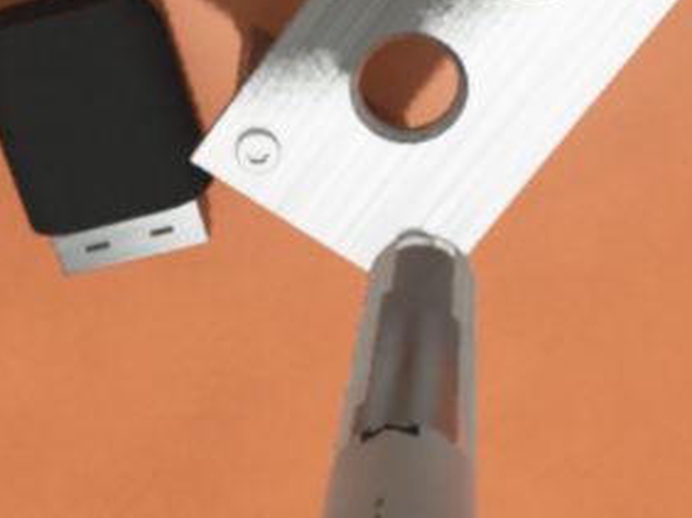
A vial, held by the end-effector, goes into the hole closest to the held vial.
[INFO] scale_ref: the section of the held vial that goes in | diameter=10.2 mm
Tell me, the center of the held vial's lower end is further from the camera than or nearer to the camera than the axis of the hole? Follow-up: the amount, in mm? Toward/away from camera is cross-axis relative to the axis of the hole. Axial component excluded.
Further, 3.3 mm

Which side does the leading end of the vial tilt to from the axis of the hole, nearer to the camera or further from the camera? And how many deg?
Further, 10°

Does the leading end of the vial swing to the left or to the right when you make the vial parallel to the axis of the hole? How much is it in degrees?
Left, 4°

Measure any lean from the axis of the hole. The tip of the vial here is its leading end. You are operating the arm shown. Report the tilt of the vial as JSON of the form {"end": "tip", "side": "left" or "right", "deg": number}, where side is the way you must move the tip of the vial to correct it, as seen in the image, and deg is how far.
{"end": "tip", "side": "left", "deg": 4}
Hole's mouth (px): (409, 89)
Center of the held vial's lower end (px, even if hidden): (421, 283)
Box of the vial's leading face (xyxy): [372, 235, 471, 329]
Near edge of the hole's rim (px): (403, 41)
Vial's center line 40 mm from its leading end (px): (405, 456)
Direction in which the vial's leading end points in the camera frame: [0.07, -0.27, 0.96]
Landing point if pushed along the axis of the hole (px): (402, 117)
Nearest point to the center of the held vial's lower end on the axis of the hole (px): (429, 250)
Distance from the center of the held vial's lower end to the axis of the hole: 3.4 mm
